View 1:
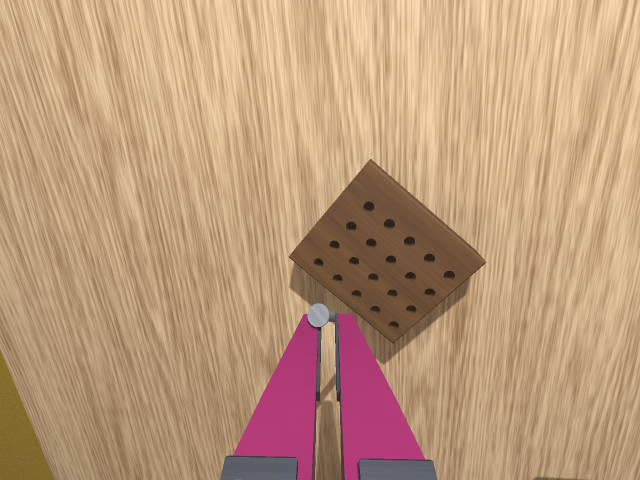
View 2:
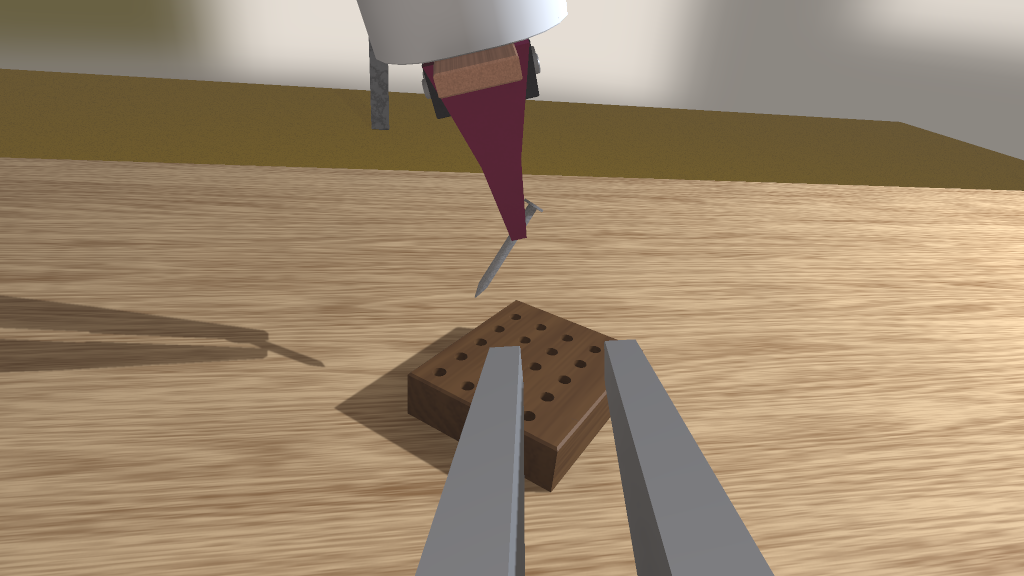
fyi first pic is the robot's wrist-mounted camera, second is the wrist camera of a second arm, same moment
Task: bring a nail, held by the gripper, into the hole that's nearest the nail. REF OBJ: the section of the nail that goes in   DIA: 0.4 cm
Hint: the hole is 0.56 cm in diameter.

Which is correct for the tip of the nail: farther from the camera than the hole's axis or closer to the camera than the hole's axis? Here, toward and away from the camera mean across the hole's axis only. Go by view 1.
Farther
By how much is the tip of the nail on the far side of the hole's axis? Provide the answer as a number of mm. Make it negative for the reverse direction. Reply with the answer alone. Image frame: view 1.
3.4
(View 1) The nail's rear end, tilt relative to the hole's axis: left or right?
Left
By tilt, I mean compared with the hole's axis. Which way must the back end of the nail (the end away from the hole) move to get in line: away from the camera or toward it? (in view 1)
Away from the camera
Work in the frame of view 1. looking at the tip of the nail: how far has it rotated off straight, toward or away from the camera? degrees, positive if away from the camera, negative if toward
+29°
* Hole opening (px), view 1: (356, 294)
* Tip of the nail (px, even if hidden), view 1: (353, 320)
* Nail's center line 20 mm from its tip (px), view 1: (339, 318)
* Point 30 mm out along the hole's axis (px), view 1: (352, 322)
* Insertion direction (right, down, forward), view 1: [0.18, -0.31, 0.93]
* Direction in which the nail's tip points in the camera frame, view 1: [0.39, 0.22, 0.89]
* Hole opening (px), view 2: (480, 342)
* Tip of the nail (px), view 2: (475, 297)
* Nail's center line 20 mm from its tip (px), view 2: (501, 256)
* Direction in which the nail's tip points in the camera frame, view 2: [-0.54, 0.84, 0.11]
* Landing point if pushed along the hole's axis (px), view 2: (472, 342)
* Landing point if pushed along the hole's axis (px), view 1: (356, 300)
